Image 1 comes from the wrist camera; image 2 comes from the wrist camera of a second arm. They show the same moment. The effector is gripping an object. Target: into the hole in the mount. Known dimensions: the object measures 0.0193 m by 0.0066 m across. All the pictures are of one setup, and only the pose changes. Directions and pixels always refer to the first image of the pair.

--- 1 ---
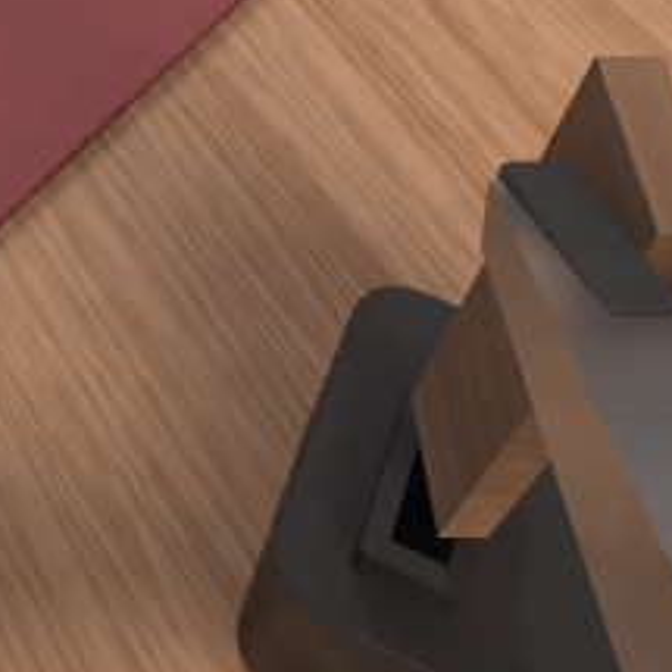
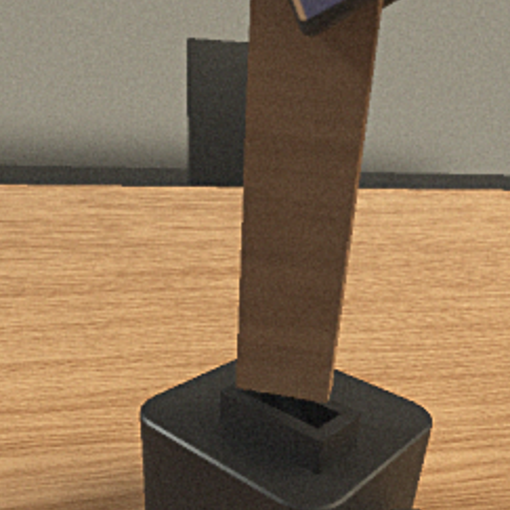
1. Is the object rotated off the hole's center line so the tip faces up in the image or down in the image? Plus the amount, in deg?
0.0 degrees
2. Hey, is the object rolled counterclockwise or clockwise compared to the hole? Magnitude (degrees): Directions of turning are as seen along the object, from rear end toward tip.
counterclockwise, 26.4 degrees
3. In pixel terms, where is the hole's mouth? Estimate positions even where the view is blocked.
(438, 483)

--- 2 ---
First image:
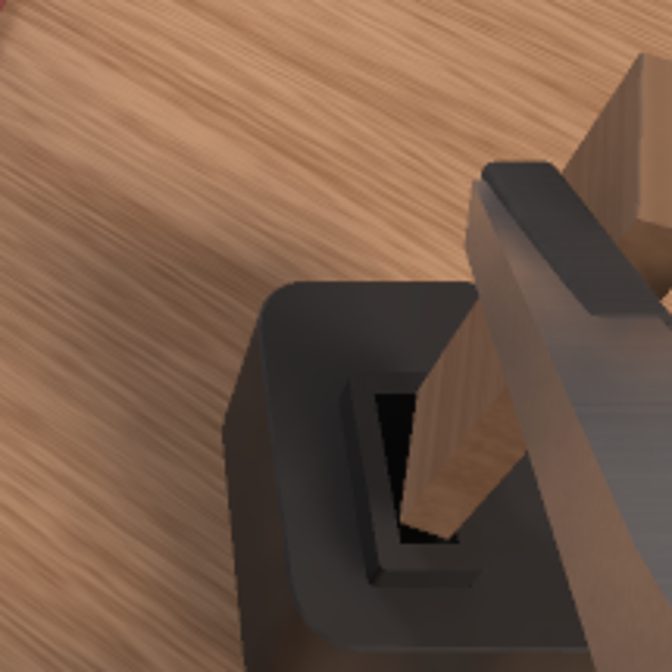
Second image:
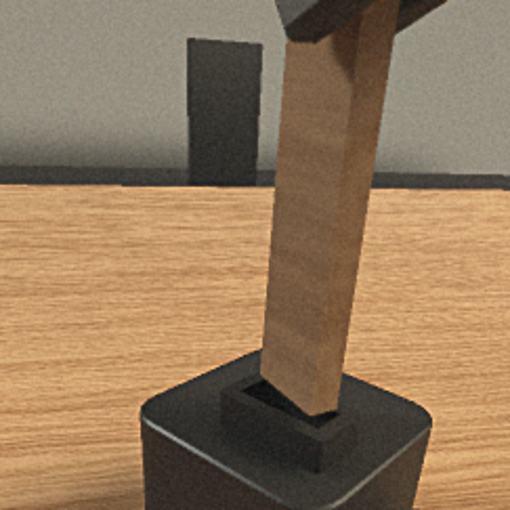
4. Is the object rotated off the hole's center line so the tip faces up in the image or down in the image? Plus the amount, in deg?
up, 0.1 degrees
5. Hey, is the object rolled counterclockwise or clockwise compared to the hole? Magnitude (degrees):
clockwise, 18.5 degrees
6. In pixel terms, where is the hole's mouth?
(415, 466)

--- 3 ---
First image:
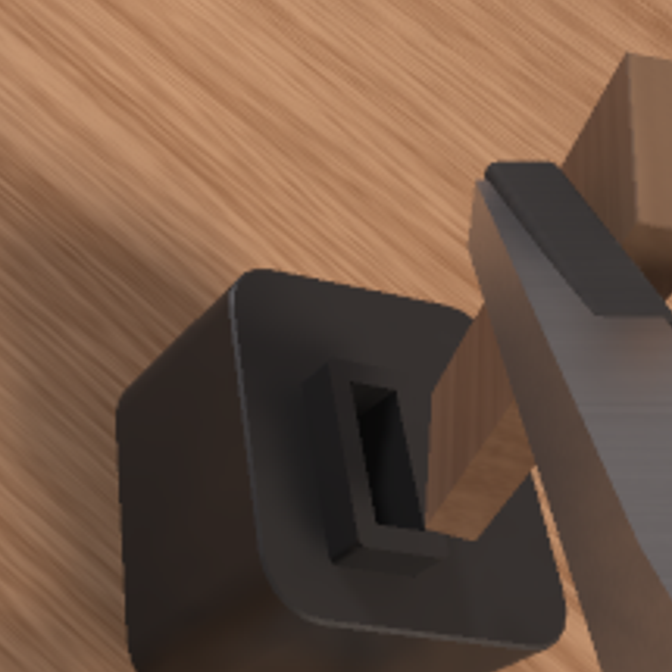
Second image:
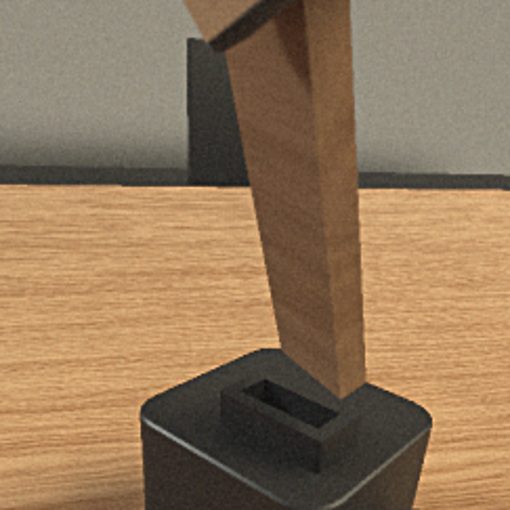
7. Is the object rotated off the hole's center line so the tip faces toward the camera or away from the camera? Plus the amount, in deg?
away, 19.6 degrees
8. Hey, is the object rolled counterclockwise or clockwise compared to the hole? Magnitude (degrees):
clockwise, 14.4 degrees
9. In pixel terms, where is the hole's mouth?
(386, 454)

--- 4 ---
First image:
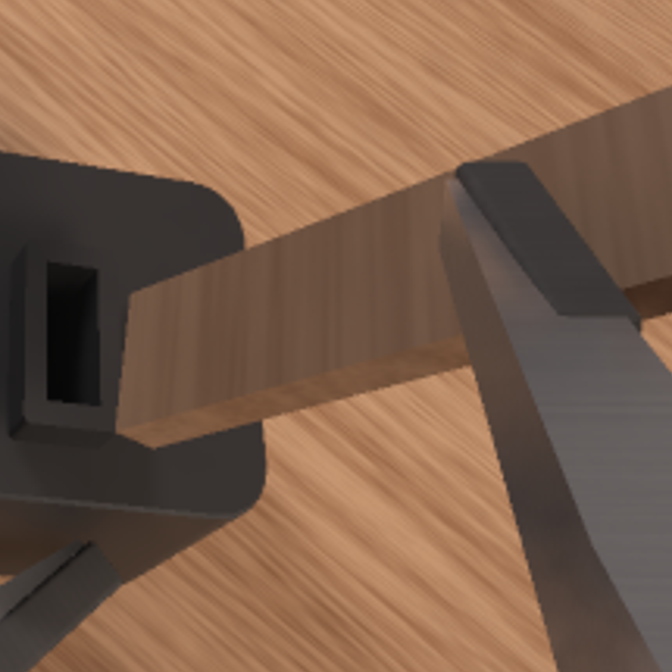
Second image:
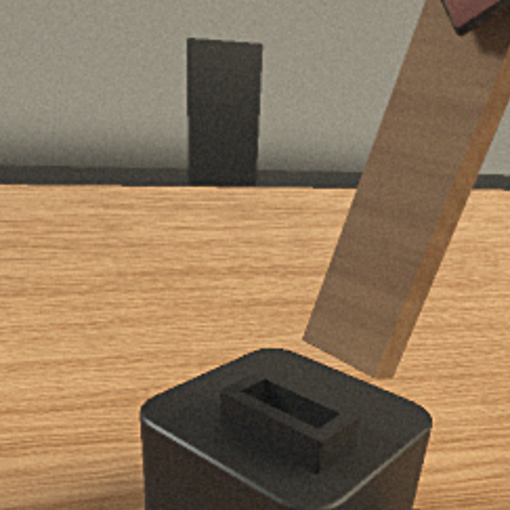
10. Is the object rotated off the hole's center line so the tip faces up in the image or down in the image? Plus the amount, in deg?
up, 3.9 degrees
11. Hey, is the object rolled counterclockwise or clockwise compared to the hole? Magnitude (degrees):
clockwise, 8.2 degrees
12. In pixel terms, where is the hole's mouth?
(73, 331)

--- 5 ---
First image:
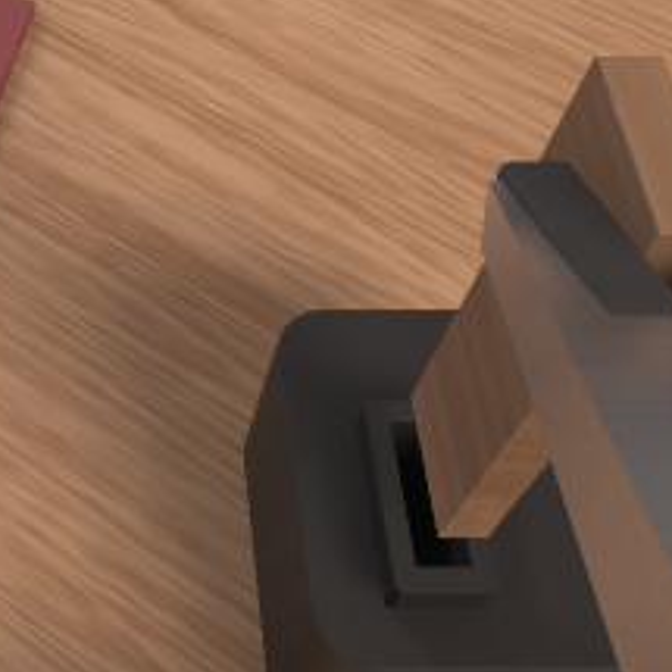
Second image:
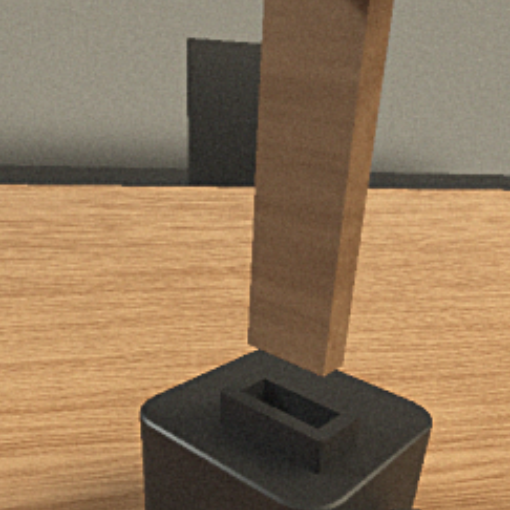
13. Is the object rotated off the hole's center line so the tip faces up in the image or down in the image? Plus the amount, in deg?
0.0 degrees
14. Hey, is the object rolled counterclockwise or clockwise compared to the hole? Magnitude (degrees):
0.0 degrees
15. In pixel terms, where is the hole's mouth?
(429, 492)
